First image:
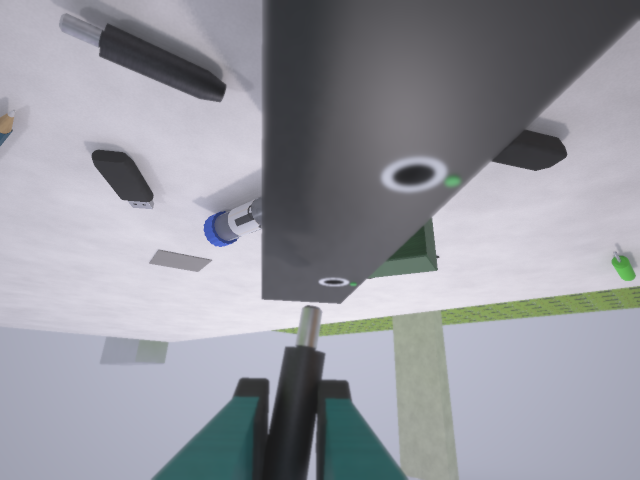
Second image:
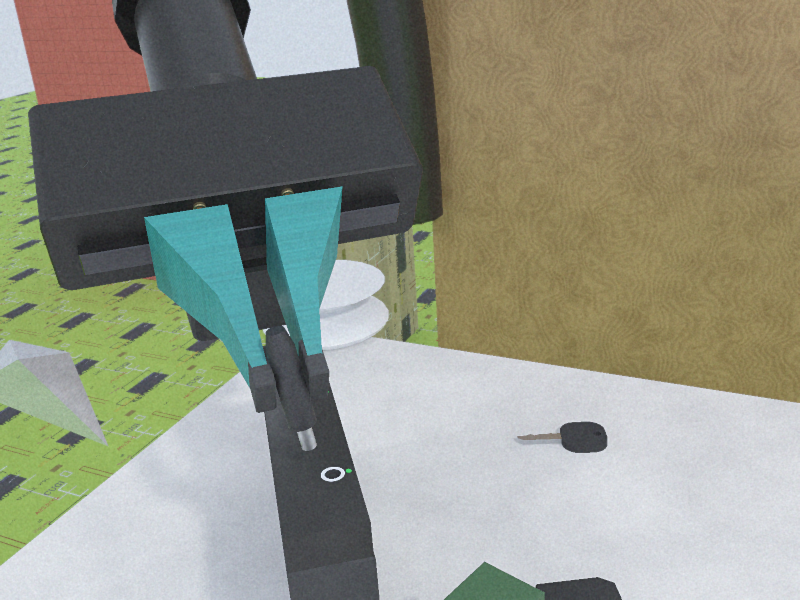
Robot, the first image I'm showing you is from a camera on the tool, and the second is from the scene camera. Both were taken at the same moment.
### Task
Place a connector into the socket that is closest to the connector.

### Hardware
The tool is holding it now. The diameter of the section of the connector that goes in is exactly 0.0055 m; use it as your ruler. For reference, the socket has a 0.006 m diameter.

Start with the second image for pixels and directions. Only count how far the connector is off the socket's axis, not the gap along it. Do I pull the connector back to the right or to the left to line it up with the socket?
right

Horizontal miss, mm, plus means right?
-7 mm

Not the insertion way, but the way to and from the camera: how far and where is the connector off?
6 mm too far from the camera

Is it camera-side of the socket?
No.

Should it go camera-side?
Yes.

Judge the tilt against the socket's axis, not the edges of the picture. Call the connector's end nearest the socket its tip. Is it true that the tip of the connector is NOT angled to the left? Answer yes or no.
yes
